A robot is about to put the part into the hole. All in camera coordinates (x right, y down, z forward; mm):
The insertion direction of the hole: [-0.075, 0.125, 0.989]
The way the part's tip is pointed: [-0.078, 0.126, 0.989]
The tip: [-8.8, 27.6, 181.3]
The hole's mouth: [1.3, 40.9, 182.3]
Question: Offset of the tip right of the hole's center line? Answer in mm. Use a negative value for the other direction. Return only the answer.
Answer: -10.3
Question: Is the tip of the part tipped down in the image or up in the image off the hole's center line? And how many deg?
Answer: 0 deg
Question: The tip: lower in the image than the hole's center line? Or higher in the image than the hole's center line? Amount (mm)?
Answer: Higher, 13.0 mm
